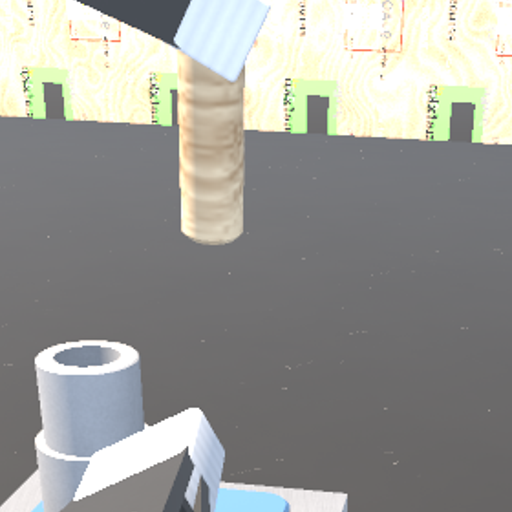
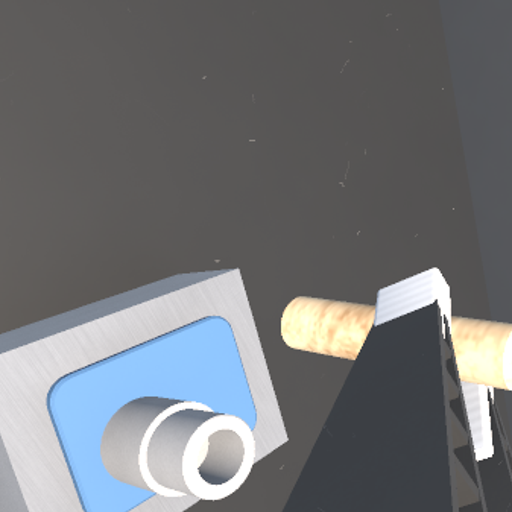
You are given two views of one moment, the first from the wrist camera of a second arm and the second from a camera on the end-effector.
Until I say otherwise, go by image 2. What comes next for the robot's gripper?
Tilt the held peg's back end 6° up in the image and 8° towards the camera, pivoting on its tip. Shift the held peg 36.0 mm down in the image and 1.9 mm towards the camera. Then guide it straight in.
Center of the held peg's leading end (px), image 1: [212, 235]
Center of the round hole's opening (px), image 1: [87, 356]
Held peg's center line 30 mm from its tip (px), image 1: [211, 92]
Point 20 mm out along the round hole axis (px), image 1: [78, 259]
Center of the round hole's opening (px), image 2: [221, 456]
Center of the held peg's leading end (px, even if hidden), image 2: [296, 321]
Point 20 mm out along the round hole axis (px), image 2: [268, 467]
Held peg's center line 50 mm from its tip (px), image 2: [462, 348]
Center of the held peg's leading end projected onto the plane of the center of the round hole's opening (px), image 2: [251, 322]
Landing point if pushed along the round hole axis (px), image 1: [215, 321]
